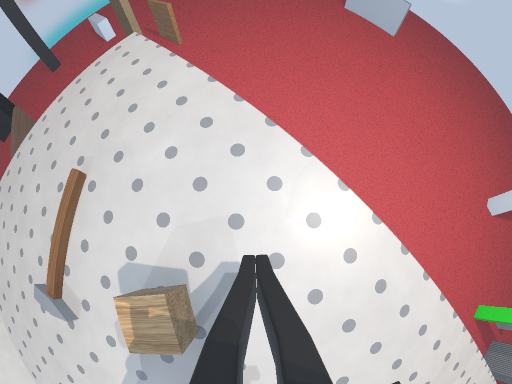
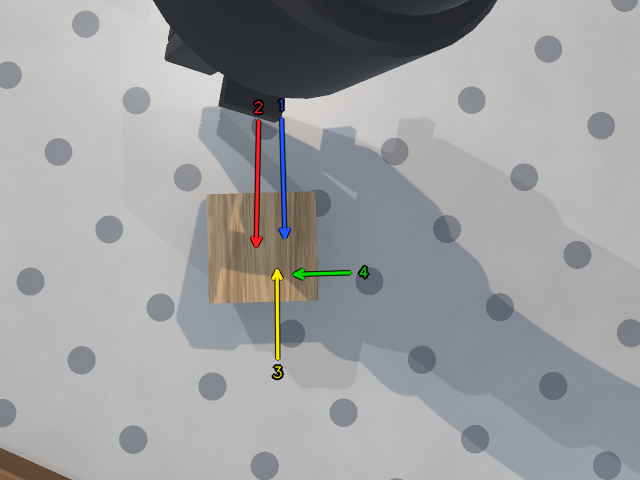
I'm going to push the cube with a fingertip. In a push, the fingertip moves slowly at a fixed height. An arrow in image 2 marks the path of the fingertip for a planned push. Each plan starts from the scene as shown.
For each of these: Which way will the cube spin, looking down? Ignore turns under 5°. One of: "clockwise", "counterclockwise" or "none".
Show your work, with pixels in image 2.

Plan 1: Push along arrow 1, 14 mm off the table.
Center of mass: (267, 247)
Path: (281, 119) to (284, 236)
Looking along the push, its line passes 8 mm left of the center of mass.
Pushing on the left turns it clockwise.
Answer: clockwise

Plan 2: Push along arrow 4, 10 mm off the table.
Center of mass: (267, 247)
Path: (349, 272) to (294, 274)
Looking along the push, its line passes 14 mm left of the center of mass.
Pushing on the left turns it clockwise.
Answer: clockwise
